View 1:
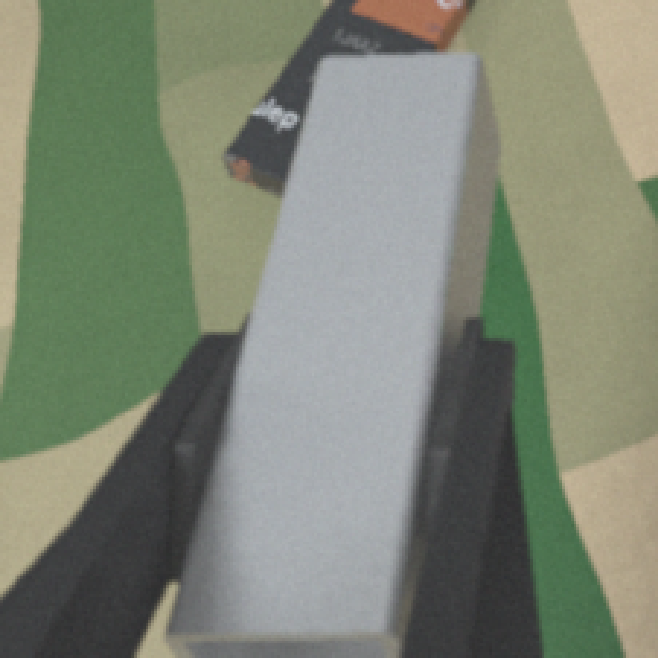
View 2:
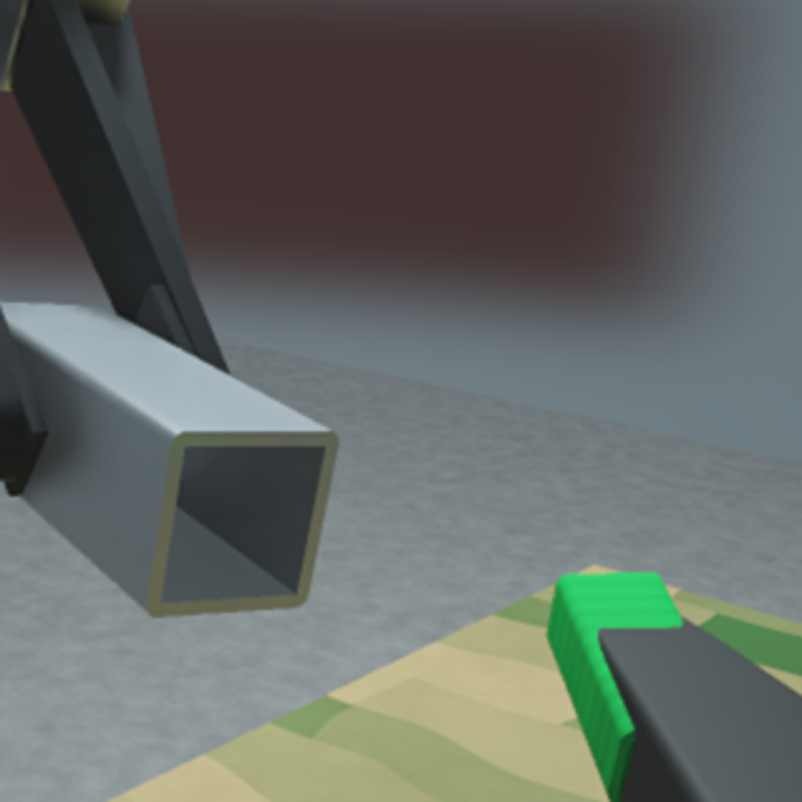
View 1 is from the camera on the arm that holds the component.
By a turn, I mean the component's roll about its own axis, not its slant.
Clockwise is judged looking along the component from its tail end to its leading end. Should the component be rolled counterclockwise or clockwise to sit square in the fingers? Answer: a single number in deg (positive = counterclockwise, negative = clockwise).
-5.0
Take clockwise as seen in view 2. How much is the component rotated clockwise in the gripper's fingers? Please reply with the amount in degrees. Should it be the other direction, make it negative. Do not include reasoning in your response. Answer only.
5.0
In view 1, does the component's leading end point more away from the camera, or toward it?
Away
